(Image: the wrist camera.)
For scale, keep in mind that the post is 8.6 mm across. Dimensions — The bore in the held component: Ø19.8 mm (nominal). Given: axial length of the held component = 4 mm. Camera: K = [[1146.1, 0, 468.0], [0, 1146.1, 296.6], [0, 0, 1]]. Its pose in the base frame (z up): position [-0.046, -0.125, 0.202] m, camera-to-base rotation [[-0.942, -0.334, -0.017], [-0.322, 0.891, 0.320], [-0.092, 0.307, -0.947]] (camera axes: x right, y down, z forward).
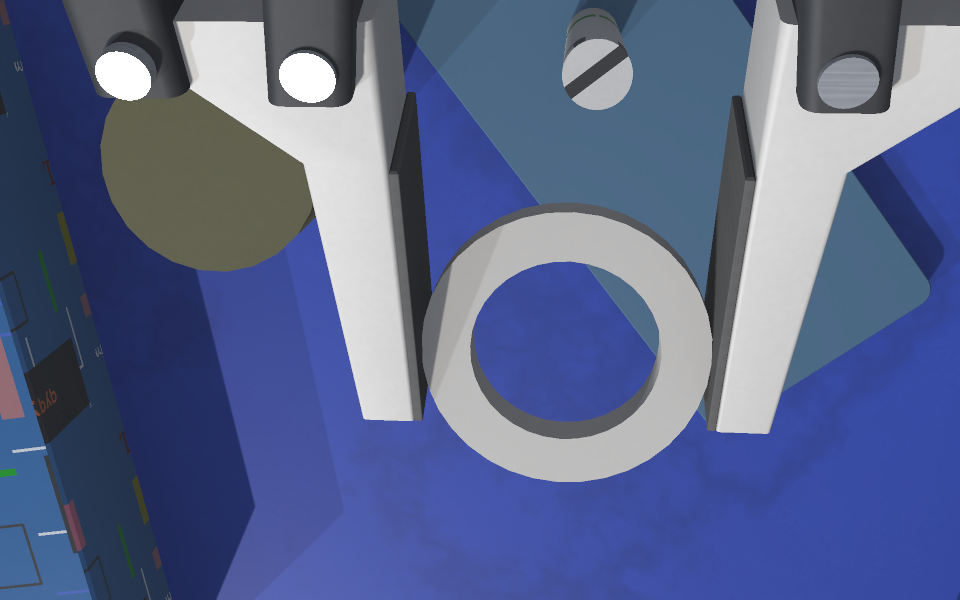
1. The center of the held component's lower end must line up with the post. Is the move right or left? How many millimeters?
2.9 mm right

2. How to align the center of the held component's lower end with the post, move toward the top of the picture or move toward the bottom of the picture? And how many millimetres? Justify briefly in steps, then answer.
Leading end at (565, 337), post at (597, 74)
Gap along the axis ≈ 26.7 mm
Pushed straight on, it lands at (568, 267)
Its miss has a component of 193.2 px toward the bottom of the picture
Scale that way ≈ 7.83 px/mm
Offset = 193.2 / 7.83 = 24.7 mm
Final answer: 24.7 mm up

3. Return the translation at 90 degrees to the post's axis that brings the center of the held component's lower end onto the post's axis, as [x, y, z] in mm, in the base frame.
[5.2, -24.3, 0.0]

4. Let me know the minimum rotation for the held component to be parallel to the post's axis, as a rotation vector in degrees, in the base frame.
[1, 0, 0]

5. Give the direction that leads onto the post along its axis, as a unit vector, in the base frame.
[0.00, 0.00, -1.00]

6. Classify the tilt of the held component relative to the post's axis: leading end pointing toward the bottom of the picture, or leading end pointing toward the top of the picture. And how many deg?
1 deg up

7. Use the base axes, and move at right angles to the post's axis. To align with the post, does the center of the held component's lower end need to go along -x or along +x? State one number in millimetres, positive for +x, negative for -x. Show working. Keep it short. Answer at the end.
Move right ≈ 2.9 mm, along [-0.95, -0.32, 0.00]
Move toward the bottom of the picture ≈ -24.7 mm, along [-0.32, 0.95, 0.00]
x: 2.9 × -0.95 + -24.7 × -0.32 = 5.1 mm
Final answer: 5.1
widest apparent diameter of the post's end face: 72 px
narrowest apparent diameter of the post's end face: 70 px
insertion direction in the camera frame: [0.09, -0.31, 0.95]
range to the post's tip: 14.4 cm
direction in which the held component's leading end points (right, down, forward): [0.10, -0.32, 0.94]
